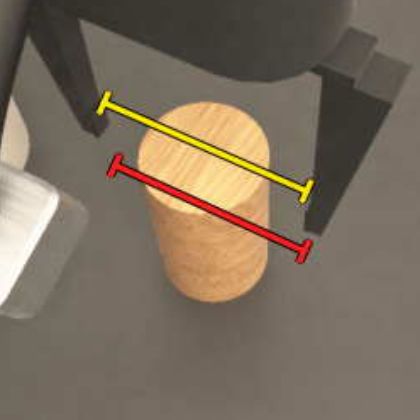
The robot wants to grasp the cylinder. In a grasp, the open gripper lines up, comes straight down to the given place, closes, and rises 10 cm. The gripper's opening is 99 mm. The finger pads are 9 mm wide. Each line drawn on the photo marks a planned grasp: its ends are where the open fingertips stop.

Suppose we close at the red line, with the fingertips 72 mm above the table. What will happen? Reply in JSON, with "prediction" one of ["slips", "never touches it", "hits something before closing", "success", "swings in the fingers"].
{"prediction": "success"}
